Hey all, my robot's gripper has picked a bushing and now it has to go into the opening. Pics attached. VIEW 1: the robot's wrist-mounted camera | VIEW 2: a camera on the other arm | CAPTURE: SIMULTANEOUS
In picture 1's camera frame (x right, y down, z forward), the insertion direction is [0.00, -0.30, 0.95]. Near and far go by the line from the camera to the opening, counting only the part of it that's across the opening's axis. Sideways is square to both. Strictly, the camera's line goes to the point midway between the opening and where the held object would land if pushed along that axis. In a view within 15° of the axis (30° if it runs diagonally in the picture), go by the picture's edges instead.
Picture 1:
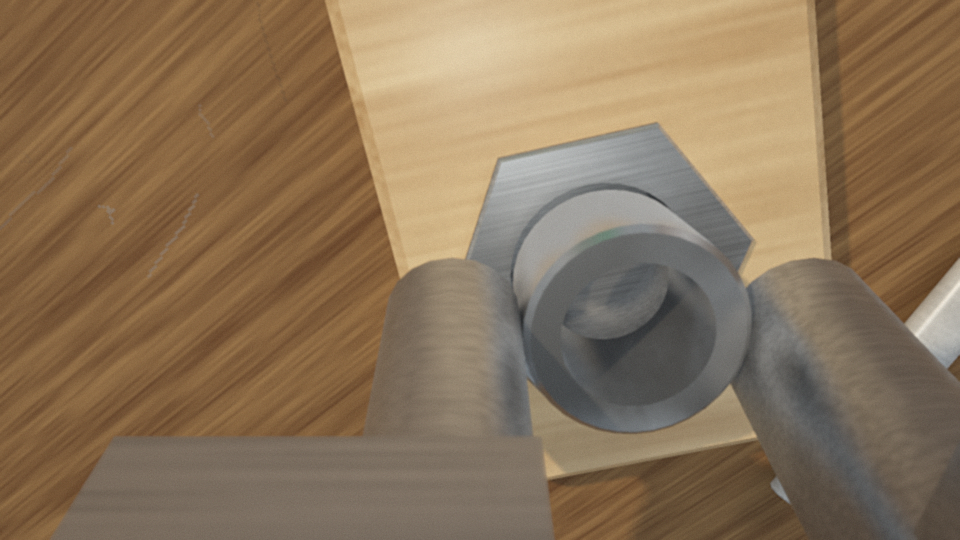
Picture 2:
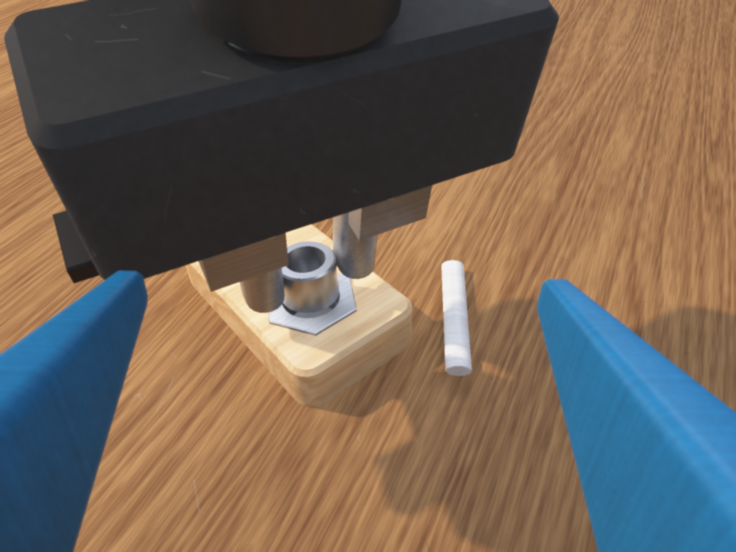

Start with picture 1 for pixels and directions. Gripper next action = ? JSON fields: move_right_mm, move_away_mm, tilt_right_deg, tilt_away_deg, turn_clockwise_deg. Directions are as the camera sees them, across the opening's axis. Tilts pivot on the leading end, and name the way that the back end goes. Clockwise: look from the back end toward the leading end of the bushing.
{"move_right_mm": 0.1, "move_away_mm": -0.1, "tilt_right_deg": 0, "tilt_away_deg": 0, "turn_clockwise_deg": 0}
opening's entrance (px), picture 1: [601, 272]
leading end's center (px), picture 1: [605, 281]
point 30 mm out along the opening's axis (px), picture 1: [678, 403]
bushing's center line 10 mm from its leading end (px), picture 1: [625, 315]
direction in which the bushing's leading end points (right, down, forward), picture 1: [0.00, -0.30, 0.95]
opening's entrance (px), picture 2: [310, 297]
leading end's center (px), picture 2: [310, 292]
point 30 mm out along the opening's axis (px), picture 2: [300, 230]
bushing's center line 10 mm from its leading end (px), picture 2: [306, 270]
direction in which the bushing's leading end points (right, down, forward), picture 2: [0.05, 0.74, 0.67]
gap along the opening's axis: 3 mm
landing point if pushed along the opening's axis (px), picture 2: [310, 297]
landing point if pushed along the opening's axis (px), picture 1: [601, 273]
